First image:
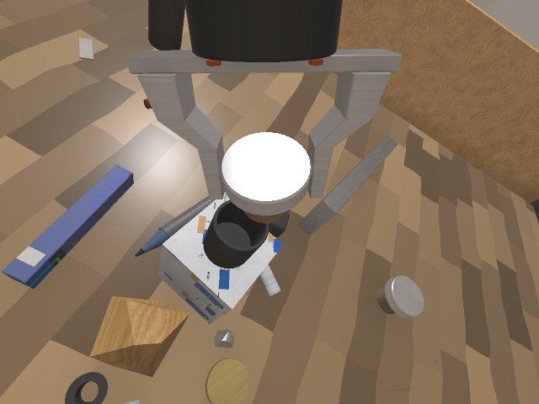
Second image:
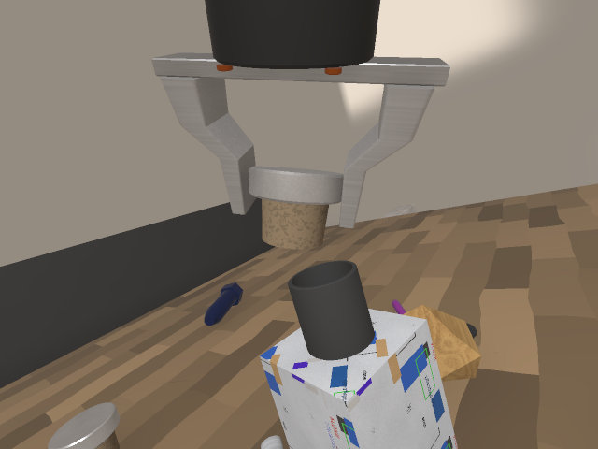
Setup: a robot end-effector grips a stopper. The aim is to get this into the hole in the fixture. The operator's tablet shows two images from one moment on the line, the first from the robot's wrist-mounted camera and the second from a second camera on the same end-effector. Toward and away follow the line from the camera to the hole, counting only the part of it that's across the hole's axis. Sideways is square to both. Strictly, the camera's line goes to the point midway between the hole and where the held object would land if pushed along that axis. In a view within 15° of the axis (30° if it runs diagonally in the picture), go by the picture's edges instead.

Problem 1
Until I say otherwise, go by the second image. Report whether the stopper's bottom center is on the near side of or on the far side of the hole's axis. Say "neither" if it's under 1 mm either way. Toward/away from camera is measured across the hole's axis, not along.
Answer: Near side
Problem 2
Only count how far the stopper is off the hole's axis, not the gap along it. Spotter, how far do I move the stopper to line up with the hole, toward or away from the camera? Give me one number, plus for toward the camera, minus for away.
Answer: -4 mm
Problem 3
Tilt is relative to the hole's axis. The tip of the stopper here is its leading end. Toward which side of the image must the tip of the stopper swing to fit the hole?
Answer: Right
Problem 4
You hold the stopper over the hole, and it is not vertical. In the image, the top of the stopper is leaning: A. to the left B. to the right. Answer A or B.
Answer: B
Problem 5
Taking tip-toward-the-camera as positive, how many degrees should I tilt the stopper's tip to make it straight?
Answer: 6 degrees
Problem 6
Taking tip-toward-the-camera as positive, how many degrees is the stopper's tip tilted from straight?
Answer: -6 degrees
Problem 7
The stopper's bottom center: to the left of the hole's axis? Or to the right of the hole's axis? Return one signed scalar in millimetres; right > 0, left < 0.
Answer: -9
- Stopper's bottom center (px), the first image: (266, 200)
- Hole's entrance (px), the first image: (242, 223)
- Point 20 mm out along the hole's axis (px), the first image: (252, 208)
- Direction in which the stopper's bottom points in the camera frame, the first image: [0.00, 0.53, 0.85]
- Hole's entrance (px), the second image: (321, 273)
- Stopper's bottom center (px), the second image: (292, 239)
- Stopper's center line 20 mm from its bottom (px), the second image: (295, 199)
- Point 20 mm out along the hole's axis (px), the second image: (311, 236)
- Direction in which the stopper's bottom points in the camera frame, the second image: [-0.08, 0.97, 0.22]
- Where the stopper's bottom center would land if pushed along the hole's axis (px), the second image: (304, 280)
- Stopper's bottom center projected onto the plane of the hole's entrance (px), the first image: (254, 217)
